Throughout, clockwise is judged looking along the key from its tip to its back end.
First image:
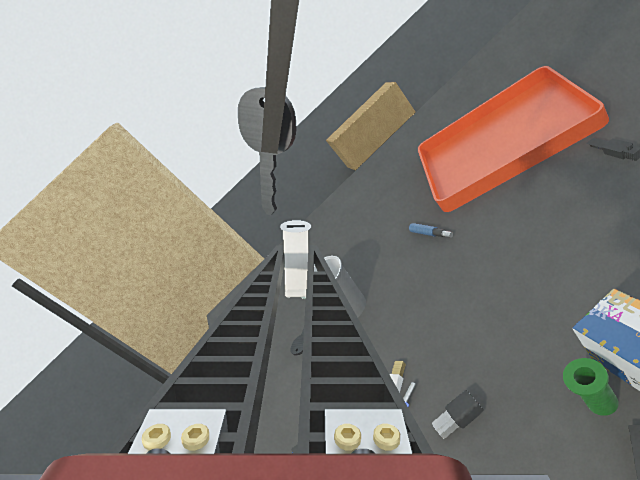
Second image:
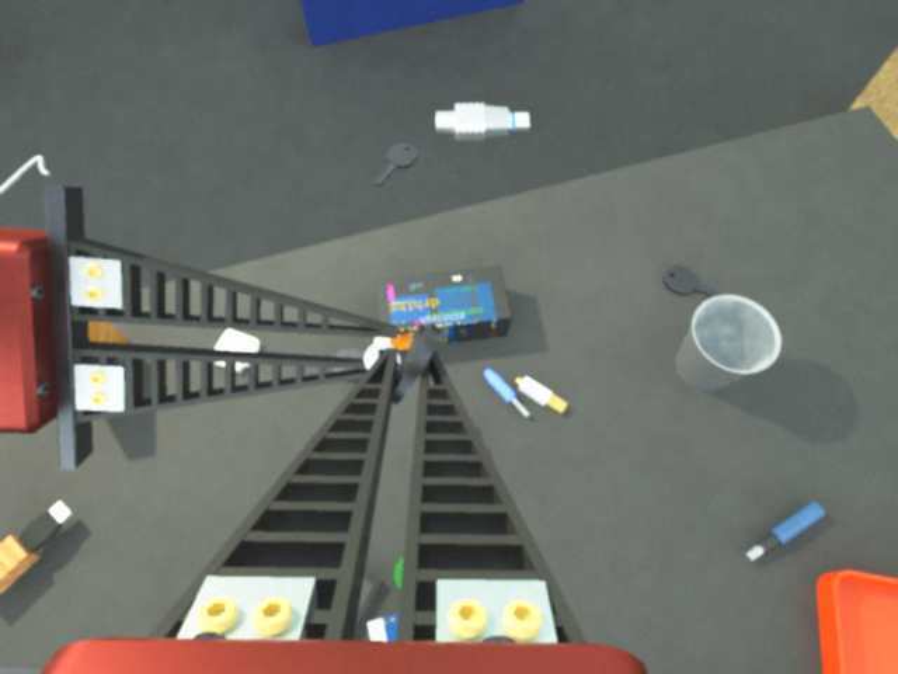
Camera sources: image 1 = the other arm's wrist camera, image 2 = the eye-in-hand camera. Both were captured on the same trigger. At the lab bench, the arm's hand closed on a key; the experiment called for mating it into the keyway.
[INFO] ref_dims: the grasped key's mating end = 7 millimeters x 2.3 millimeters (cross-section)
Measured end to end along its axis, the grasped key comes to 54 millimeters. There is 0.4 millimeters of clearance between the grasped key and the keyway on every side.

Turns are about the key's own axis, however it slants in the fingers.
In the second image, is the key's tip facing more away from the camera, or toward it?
Away

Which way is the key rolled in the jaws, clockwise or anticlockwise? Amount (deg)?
Anticlockwise, 32 degrees
